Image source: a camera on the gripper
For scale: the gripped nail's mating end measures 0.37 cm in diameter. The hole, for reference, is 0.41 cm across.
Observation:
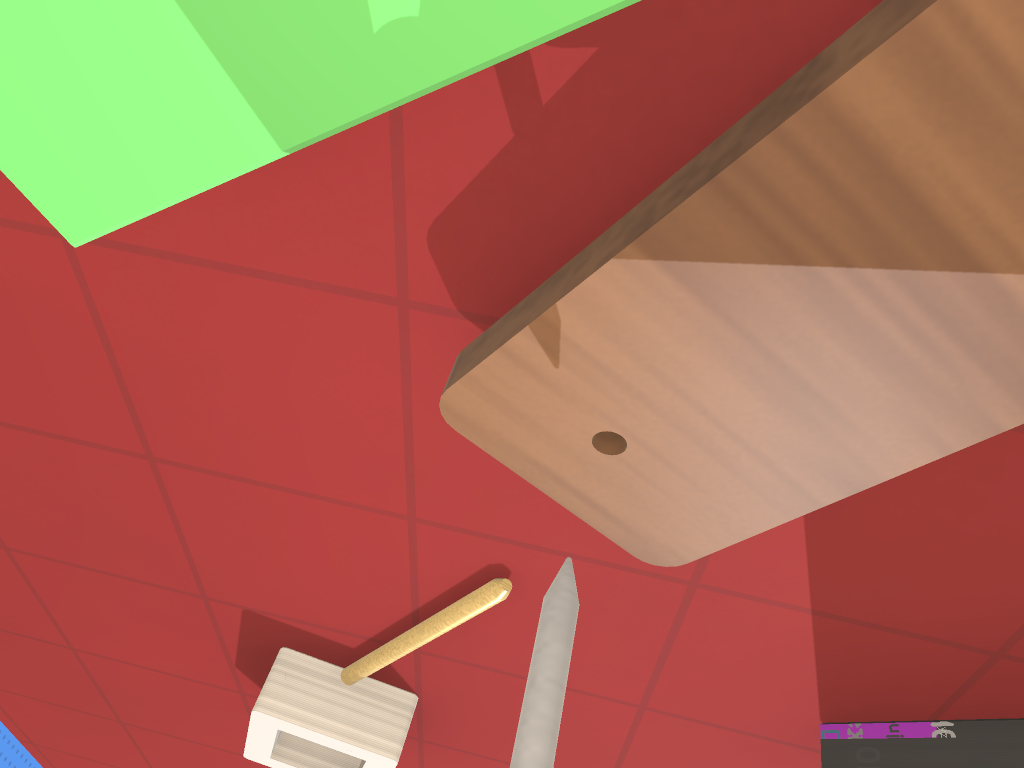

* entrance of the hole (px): [609, 443]
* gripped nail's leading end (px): [569, 558]
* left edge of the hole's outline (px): [591, 439]
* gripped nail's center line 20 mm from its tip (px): [537, 735]
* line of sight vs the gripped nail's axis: 52.8 degrees
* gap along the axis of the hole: 14.1 mm
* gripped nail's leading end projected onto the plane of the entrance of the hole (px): [590, 460]
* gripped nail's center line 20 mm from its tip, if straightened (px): [530, 740]
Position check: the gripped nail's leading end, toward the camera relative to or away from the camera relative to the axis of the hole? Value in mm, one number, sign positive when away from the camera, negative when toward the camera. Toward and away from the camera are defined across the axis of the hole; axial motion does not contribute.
3.8
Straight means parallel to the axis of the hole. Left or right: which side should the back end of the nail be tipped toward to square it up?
Left
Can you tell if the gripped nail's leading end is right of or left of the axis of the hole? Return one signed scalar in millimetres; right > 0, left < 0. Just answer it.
-1.8
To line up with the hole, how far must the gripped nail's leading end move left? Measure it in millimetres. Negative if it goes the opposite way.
-1.8
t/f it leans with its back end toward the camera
true
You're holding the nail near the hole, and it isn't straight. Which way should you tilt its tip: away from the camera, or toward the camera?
toward
